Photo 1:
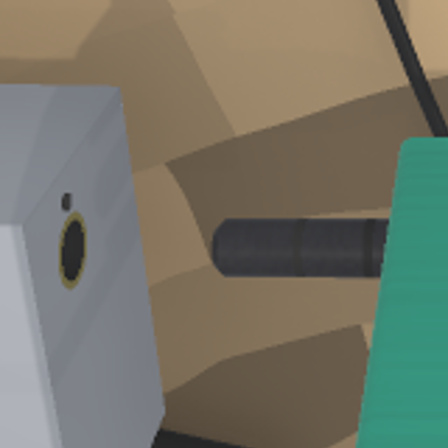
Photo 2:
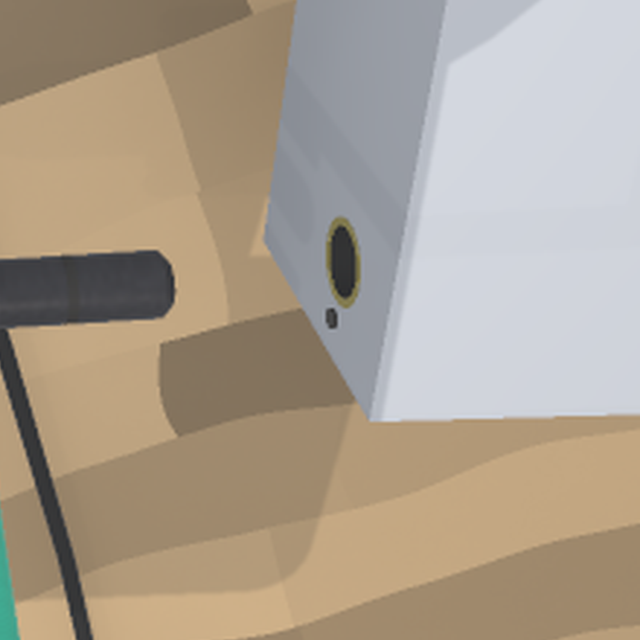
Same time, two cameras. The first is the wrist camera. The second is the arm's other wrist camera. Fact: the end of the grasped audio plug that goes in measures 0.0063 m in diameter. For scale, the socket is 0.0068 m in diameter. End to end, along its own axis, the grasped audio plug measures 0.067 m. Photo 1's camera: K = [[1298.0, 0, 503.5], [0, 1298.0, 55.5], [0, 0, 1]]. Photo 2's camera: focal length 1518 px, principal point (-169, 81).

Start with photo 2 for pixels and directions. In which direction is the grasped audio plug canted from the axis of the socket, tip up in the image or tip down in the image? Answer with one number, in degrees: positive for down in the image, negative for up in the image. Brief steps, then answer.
Tip at (168, 283)
10 mm back along its center line: (61, 290)
If it were straight, that would be at (61, 286)
The difference has a component of 4.0 px down in the image
At about 10.97 px/mm, that's 4.0 / 10.97 = 0.4 mm
Its tail end leans asin(0.4 / 10) = 2° that way, so its tip points up in the image
Answer: -2
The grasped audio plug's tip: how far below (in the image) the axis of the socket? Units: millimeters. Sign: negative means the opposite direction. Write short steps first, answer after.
Tip at (168, 283), socket at (343, 262)
Gap along the axis ≈ 16.4 mm
Pushed straight in, it lands at (343, 279)
Its miss has a component of 17.3 px down in the image
Scale that way ≈ 10.88 px/mm
Offset = 17.3 / 10.88 = 1.6 mm
Answer: 1.6
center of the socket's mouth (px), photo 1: (73, 250)
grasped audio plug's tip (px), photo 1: (217, 247)
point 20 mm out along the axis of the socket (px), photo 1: (252, 254)
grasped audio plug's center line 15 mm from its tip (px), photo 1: (353, 248)
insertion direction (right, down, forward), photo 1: [-1.00, -0.02, 0.04]
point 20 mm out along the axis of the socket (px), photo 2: (129, 267)
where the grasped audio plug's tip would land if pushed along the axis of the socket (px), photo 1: (68, 243)
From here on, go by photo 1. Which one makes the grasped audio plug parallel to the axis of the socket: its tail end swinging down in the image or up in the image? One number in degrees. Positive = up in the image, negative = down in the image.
-1
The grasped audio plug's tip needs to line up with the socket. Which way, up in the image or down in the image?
down
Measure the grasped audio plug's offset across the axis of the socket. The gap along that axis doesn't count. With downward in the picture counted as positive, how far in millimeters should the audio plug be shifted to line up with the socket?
+0.7 mm
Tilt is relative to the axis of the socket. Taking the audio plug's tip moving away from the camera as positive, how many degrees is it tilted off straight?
2°
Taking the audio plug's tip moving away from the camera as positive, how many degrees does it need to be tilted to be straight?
-2°
